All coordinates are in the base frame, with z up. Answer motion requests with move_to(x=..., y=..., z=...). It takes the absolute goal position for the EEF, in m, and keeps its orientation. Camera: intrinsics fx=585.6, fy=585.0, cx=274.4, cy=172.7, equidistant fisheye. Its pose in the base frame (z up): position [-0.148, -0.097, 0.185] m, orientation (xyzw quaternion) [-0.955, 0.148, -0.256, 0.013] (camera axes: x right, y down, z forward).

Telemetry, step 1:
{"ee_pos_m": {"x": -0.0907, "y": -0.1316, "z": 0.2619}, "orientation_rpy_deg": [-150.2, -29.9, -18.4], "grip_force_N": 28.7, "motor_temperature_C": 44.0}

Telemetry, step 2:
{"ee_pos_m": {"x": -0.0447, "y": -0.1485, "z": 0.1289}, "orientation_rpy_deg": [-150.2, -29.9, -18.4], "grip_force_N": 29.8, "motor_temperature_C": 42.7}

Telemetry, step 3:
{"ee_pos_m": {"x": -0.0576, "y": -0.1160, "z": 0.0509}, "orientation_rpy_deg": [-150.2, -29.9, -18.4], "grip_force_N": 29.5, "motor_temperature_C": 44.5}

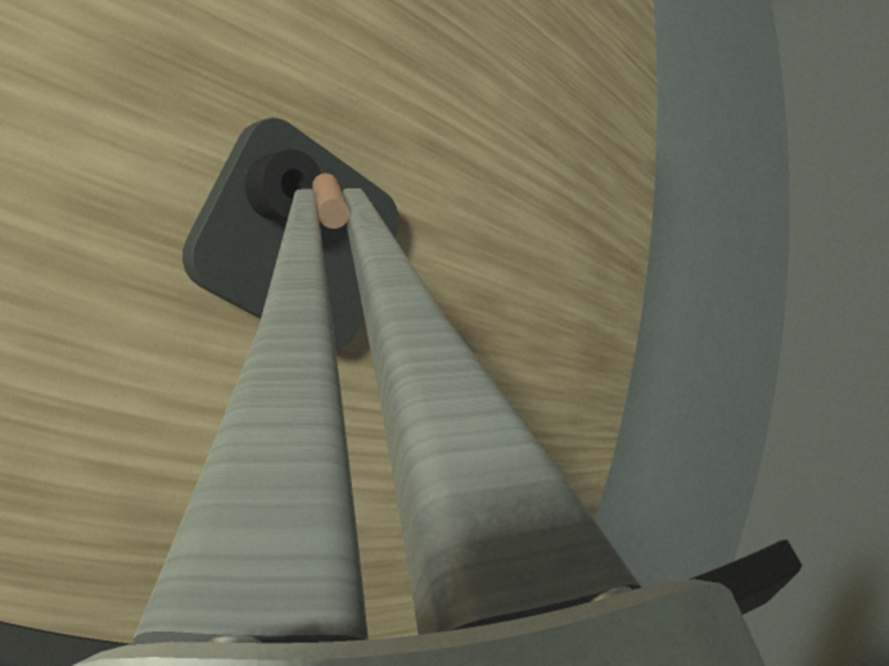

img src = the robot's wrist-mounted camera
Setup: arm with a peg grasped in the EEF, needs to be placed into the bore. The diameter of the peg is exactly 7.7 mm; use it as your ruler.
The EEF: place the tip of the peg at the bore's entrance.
move_to(x=-0.0572, y=-0.1139, z=0.0331)
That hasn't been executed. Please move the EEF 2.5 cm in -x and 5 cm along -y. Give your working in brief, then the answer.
Now at {"x": -0.0576, "y": -0.1160, "z": 0.0509}
Move by {"x": -0.0250, "y": -0.0500, "z": 0.0000}
x: -0.0576 - 0.0250 = -0.0826
y: -0.1160 - 0.0500 = -0.1660
z: 0.0509 + 0.0000 = 0.0509
So: move_to(x=-0.0826, y=-0.1660, z=0.0509)
